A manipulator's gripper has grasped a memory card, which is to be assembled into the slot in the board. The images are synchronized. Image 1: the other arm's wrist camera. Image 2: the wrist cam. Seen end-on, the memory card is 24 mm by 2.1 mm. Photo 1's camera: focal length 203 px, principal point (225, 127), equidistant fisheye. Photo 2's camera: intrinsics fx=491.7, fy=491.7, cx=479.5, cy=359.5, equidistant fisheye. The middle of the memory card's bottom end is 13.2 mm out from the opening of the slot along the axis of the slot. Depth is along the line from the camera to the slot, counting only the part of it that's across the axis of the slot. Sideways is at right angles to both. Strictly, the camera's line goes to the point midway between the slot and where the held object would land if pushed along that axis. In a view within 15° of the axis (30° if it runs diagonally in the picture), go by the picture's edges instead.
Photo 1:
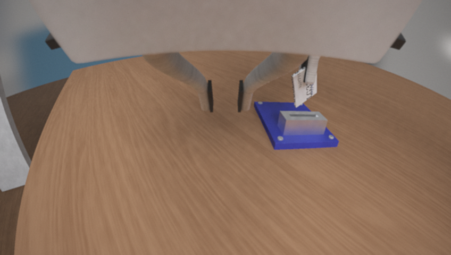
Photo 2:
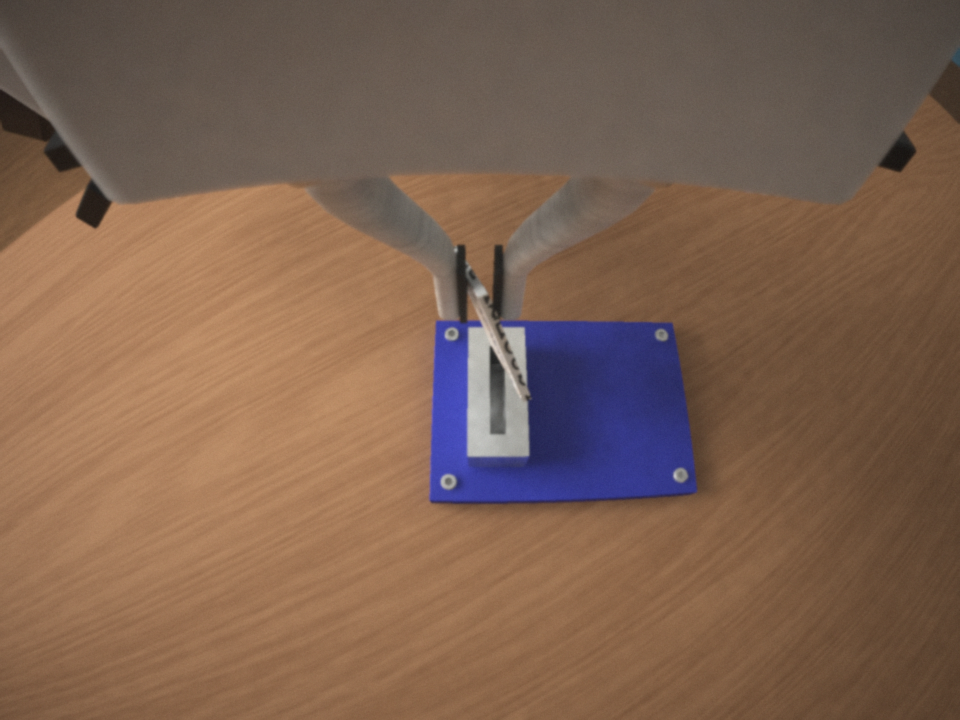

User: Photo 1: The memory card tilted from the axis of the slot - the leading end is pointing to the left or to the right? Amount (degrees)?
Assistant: 9 degrees right
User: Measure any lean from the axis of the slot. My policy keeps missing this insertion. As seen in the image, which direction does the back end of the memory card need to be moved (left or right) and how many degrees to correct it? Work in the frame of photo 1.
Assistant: Right, 9 degrees
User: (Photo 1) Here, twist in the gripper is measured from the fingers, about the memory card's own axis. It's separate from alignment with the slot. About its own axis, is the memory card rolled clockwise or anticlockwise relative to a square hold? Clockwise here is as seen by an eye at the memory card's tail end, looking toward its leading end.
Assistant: anticlockwise
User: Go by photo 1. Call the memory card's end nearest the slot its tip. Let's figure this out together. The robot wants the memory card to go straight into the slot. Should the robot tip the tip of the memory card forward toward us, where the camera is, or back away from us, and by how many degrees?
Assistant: Forward toward us, 28 degrees.
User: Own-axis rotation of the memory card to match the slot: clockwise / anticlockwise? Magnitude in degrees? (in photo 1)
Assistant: 22 degrees clockwise
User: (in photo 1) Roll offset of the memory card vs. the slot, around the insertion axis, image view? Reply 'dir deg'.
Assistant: ccw 22
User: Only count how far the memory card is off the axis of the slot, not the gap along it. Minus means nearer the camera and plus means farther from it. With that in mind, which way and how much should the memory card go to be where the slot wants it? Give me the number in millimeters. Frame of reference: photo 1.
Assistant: -3 mm
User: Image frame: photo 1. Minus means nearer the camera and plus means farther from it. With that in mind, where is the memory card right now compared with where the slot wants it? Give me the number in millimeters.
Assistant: +3 mm
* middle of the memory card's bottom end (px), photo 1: (306, 99)
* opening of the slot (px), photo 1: (304, 115)
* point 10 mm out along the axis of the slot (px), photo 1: (306, 104)
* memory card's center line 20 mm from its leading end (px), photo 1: (305, 80)
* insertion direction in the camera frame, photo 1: [-0.03, 0.87, 0.49]
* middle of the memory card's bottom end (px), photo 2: (510, 370)
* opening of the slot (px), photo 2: (497, 388)
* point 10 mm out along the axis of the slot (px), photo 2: (498, 375)
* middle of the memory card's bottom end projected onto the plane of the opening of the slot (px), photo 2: (507, 389)
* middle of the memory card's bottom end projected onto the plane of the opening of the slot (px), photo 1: (302, 113)
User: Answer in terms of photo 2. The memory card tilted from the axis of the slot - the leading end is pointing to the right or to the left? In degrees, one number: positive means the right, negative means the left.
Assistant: 22
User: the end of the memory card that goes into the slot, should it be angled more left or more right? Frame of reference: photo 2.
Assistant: left
